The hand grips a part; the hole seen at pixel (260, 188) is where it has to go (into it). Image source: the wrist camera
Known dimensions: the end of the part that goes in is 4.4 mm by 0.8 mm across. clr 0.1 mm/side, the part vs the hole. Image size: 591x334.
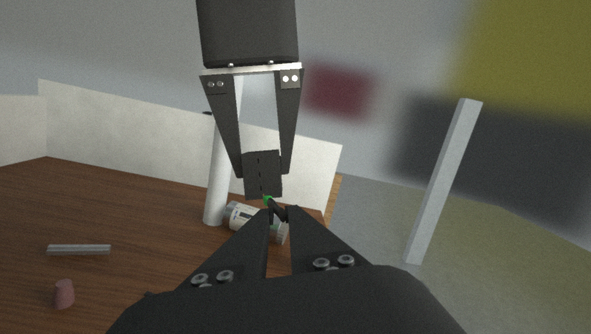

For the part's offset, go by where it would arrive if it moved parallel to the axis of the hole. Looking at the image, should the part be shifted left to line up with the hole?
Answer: Yes

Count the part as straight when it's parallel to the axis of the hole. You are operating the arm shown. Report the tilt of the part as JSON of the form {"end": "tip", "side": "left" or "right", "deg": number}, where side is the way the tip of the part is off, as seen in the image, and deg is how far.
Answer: {"end": "tip", "side": "left", "deg": 14}

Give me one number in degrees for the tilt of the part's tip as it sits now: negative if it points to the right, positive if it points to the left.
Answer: +14°

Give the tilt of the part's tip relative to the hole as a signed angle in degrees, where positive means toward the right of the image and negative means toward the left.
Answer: -14°

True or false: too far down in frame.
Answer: True

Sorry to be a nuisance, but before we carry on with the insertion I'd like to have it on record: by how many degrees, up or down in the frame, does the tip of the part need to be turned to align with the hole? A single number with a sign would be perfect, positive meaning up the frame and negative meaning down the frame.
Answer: +2°

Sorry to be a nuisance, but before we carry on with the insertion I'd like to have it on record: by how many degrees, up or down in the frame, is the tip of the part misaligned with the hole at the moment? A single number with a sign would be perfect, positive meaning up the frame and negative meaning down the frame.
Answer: -2°
